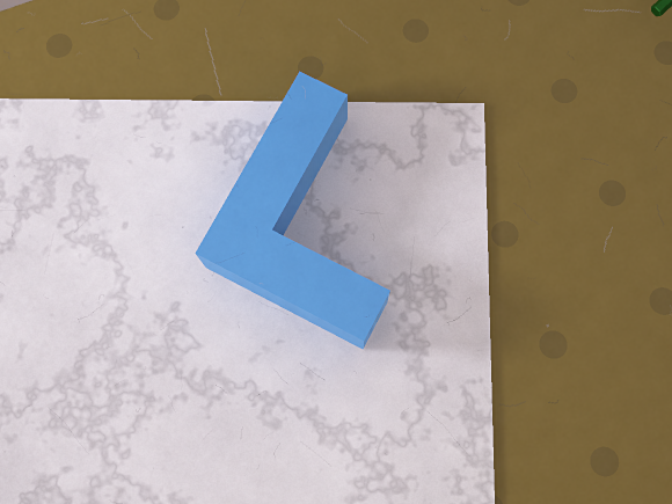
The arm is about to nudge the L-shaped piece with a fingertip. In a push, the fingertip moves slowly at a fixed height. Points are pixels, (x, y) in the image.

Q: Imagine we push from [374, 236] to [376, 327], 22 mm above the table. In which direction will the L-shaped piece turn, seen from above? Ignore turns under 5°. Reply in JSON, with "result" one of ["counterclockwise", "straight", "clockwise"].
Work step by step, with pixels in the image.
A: In the image, it goes mostly down.
The center of mass is at [291, 222].
The push's line passes right of the center of mass.
Pushing down, right of the center of mass, turns it clockwise.
Answer: {"result": "clockwise"}
